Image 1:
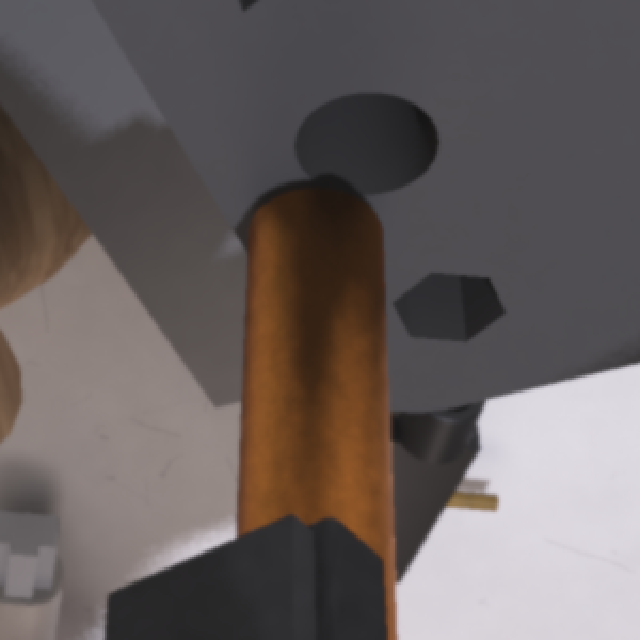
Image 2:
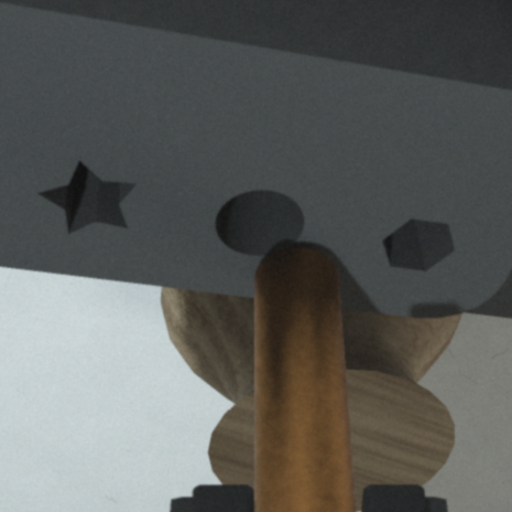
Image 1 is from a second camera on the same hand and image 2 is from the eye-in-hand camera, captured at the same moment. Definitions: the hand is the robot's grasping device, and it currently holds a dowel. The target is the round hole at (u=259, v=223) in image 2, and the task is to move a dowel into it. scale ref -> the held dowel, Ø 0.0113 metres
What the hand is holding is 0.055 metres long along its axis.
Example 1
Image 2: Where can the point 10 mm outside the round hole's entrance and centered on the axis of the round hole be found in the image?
(263, 278)

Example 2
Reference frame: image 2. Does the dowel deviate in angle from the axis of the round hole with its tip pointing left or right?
Right

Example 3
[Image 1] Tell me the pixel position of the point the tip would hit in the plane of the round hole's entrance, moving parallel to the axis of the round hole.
(315, 219)

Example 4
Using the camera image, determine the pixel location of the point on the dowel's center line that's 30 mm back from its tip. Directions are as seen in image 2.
(303, 456)

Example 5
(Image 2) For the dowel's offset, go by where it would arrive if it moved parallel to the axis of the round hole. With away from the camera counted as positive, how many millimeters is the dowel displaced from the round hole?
8.5 mm

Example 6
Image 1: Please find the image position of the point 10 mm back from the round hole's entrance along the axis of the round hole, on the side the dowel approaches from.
(372, 237)

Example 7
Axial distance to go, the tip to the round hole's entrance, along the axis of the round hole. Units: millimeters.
1.0 mm

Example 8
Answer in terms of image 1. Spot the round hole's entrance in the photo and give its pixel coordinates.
(366, 145)

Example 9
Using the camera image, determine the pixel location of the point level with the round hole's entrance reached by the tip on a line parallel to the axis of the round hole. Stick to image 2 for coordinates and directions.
(295, 266)

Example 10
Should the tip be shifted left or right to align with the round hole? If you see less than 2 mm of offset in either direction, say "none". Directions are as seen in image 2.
Left

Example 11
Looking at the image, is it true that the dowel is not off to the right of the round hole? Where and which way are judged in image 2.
No

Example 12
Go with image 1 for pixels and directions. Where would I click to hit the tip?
(316, 227)

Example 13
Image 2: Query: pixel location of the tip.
(296, 272)

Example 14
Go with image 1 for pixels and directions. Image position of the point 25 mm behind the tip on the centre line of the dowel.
(315, 468)

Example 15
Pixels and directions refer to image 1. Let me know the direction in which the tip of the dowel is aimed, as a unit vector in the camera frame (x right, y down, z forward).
[0.02, -0.71, 0.70]

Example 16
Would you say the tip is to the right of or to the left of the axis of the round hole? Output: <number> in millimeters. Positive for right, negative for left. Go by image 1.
-4.5

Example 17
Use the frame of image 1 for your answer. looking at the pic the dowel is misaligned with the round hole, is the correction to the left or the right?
to the right

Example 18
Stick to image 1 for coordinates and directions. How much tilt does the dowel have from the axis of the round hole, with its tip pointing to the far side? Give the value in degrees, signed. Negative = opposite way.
+2

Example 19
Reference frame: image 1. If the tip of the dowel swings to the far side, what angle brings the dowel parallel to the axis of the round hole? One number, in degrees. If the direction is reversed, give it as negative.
-2
